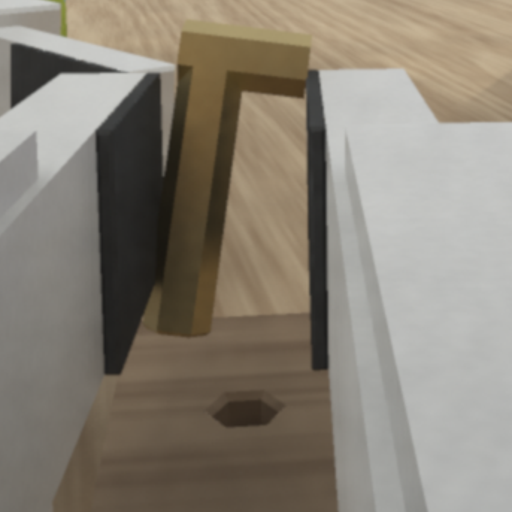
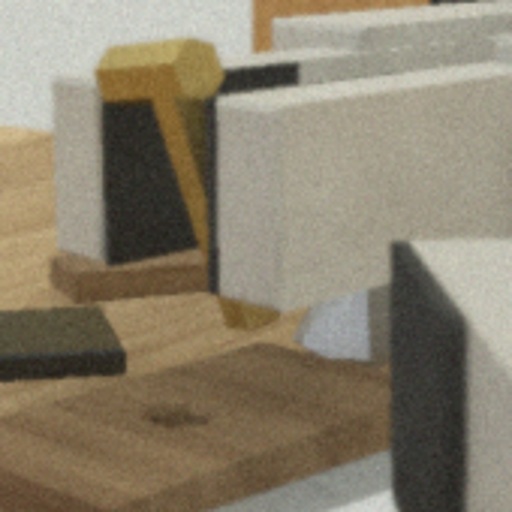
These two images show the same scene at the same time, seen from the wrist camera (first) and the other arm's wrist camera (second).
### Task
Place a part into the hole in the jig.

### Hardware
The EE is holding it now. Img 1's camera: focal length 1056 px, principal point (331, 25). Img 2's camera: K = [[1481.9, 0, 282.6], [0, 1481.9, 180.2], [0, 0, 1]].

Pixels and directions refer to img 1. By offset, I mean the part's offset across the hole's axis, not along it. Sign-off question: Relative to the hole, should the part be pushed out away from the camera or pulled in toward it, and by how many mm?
Out away from the camera, 5.5 mm
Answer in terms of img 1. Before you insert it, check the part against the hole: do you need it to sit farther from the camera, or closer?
Farther
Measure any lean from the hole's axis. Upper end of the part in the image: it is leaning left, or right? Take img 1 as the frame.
right
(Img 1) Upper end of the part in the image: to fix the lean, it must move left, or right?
left
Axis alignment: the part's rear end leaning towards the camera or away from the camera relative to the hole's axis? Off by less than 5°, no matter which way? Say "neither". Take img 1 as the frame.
away
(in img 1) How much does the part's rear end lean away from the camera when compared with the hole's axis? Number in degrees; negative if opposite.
+16
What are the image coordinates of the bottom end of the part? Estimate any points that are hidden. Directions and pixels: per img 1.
(176, 332)
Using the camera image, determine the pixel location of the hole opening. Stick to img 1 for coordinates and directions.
(245, 408)
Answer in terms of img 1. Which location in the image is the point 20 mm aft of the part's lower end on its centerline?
(199, 163)
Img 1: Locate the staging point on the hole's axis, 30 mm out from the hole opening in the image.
(240, 177)
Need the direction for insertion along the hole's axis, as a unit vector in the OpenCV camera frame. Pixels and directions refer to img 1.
[0.01, 0.99, 0.14]
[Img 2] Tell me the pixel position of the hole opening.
(179, 415)
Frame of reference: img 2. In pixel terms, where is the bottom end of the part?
(257, 319)
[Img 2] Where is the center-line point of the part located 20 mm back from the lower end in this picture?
(210, 173)
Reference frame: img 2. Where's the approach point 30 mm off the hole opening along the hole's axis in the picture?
(181, 184)
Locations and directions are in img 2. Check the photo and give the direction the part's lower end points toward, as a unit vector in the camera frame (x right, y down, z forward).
[0.28, 0.92, 0.26]
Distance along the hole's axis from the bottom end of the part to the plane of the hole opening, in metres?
0.0130 m
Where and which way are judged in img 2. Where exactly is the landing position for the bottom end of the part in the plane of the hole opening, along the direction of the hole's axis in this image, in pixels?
(255, 418)
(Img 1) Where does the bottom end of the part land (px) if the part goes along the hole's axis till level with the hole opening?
(179, 435)
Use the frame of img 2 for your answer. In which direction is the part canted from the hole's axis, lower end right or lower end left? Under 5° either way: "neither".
right
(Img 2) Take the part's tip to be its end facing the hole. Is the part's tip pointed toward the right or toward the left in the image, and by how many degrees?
Toward the right, 18°
